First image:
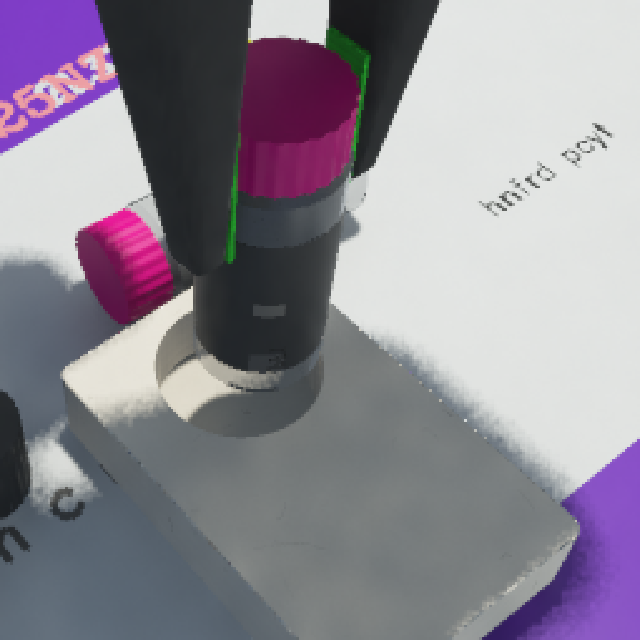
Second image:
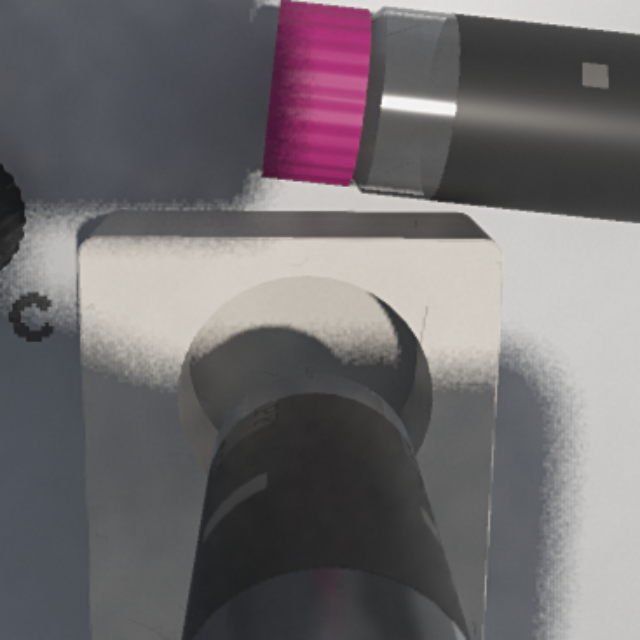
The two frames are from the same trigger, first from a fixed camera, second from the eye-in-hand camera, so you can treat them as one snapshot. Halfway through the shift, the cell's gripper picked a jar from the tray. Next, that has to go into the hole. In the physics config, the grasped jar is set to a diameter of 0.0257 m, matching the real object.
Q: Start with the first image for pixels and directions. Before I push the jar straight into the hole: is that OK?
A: Yes. It's lined up and straight, so slide it straight in.
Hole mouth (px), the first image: [238, 365]
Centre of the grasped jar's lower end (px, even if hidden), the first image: [256, 344]
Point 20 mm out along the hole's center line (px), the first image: [242, 307]
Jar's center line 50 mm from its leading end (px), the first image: [273, 171]
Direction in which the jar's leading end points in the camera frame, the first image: [0.06, 0.58, 0.81]
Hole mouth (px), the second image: [305, 399]
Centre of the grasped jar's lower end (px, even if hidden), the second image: [312, 462]
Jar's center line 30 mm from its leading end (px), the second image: [321, 599]
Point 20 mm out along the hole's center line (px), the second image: [309, 462]
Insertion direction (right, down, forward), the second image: [0.00, -0.19, 0.98]
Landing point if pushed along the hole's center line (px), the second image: [309, 426]
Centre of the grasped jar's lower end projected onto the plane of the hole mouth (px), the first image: [253, 376]
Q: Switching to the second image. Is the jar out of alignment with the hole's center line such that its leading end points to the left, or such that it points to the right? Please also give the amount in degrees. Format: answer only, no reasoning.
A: 0°
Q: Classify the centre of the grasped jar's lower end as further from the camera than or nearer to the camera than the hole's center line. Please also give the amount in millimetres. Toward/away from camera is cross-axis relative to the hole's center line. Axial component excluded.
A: Further, 4 mm
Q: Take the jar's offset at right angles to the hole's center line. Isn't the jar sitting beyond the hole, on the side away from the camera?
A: Yes
